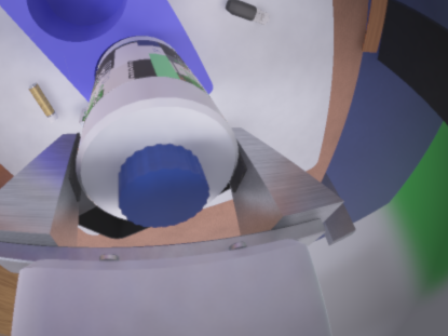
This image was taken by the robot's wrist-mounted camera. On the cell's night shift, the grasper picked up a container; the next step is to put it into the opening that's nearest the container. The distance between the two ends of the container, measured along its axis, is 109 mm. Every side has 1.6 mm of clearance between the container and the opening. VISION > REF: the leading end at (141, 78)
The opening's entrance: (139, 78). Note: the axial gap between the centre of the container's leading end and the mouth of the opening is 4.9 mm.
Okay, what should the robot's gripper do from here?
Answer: Swing the container's back end 7 deg away from the camera, pivoting on its leading end. Move the container 0.001 m left and 0.002 m away from the camera. Then guide it straight in.

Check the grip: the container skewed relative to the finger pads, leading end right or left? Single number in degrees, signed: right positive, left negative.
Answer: -1

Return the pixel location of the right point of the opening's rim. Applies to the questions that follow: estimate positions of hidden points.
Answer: (183, 73)

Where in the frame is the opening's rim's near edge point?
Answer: (133, 36)

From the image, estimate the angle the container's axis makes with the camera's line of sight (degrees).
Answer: 22

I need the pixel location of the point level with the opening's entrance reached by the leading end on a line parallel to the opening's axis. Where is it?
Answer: (140, 75)

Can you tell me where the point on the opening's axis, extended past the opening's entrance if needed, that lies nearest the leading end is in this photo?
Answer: (139, 81)
